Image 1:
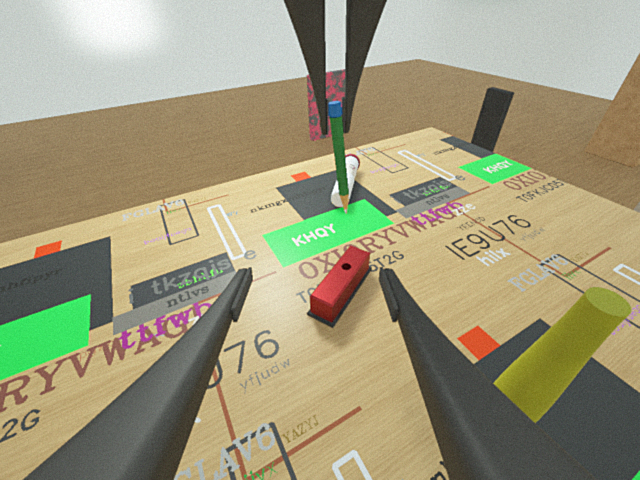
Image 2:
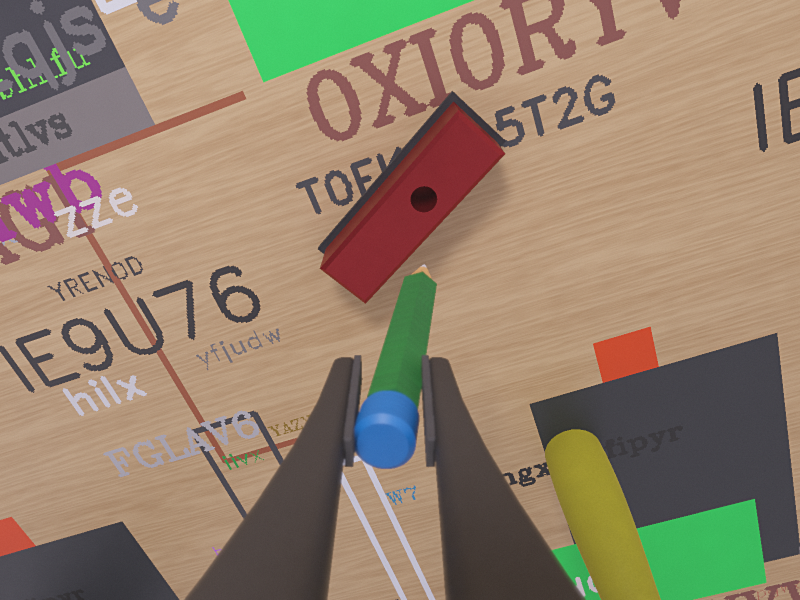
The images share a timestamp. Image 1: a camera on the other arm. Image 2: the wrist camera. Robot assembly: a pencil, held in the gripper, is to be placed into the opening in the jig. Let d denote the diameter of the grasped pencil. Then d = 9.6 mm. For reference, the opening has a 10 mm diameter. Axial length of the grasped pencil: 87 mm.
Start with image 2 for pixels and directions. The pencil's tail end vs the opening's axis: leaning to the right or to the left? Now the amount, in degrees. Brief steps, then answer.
Leading end at (424, 266)
50 mm back along its center line: (407, 339)
If it were straight, that would be at (432, 357)
The difference has a component of 23.3 px to the left
At about 4.92 px/mm, that's 23.3 / 4.92 = 4.7 mm
Its tail end leans asin(4.7 / 50) = 5° that way, so its leading end points to the right
Answer: Left, 5 degrees

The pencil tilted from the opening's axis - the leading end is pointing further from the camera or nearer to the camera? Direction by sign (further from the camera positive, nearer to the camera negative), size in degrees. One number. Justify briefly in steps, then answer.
If it were straight, the pencil would be seen about 22° from end-on
It's seen about 18° from end-on
Its tail end leans 22 - 18 = 4° nearer to the camera, so its leading end points further from the camera
Answer: 4

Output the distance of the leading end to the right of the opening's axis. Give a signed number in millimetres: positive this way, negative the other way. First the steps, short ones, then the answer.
Leading end at (424, 266), opening at (423, 199)
Gap along the axis ≈ 64.7 mm
Pushed straight in, it lands at (417, 201)
Its miss has a component of 6.2 px to the left
Scale that way ≈ 2.68 px/mm
Offset = 6.2 / 2.68 = 2.3 mm
Answer: -2.3

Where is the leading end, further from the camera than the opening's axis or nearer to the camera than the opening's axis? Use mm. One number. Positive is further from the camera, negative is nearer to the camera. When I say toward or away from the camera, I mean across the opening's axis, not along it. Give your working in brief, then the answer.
Image 2: leading end at (424, 266), opening at (423, 199)
Image 1: leading end at (346, 213), opening at (346, 266)
Let g be the gap along the axis, d the offset away from image 2's camera, and s the offset to the right in image 2
s ≈ -2.3 mm
In image 2 it looks 18.2 mm out along the axis: 0.27 g + 0.96 d + 0.02 s = 18.2
In image 1 it looks 44.5 mm out along the axis: 0.7 g - 0.66 d + 0.27 s = 44.5
Solving: g = 65.1 mm, d = 0.7 mm
Answer: 0.7

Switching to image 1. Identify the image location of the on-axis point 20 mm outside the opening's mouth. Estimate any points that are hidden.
(346, 251)

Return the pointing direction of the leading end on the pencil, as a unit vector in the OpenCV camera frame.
[0.14, 0.79, 0.59]

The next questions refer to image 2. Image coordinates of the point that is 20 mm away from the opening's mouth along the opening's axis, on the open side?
(425, 215)

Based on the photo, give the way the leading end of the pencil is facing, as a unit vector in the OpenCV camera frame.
[0.11, -0.35, 0.93]

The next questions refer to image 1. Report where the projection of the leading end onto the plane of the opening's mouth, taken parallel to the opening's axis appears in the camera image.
(344, 267)

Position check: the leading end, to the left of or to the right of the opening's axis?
Left

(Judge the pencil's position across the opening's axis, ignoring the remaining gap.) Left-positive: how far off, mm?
1.9 mm
